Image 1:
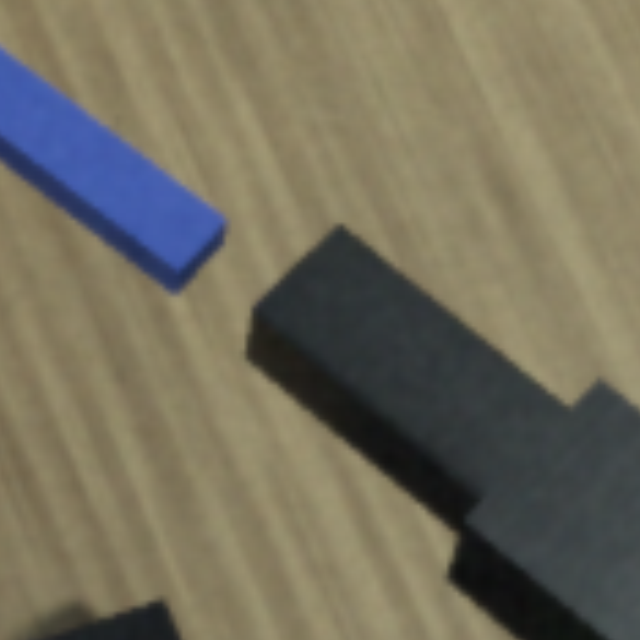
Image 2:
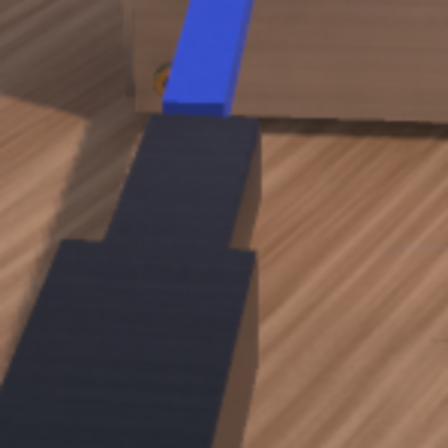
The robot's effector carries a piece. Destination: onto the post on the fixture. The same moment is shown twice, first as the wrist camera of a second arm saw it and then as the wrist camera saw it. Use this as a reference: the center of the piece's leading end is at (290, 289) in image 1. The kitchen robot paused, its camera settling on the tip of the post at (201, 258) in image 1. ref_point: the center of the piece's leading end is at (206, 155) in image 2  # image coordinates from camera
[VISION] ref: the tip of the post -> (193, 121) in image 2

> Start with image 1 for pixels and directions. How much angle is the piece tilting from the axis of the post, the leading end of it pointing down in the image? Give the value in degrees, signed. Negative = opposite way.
-2

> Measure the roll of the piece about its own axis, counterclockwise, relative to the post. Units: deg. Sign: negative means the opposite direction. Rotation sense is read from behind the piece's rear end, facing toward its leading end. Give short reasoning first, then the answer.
Across its leading end, its midline runs from (245, 334) to (334, 246)
Matched to the post, that would run from (245, 334) to (334, 246)
So it's rolled about 0°
Answer: 0
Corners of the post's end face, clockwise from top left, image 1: (228, 219), (223, 245), (175, 296), (178, 271)
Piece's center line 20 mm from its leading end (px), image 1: (500, 461)
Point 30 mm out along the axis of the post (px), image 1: (525, 506)
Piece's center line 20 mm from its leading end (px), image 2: (165, 288)
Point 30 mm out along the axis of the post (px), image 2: (144, 323)
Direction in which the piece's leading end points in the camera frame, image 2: [0.08, -0.34, 0.94]
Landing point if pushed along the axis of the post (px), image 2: (215, 116)
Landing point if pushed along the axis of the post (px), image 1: (219, 235)

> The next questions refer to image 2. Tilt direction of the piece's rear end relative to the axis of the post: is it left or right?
Left

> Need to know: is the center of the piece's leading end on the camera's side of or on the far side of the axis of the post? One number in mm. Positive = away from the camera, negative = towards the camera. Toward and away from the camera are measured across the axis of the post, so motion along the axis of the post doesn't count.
-1.1
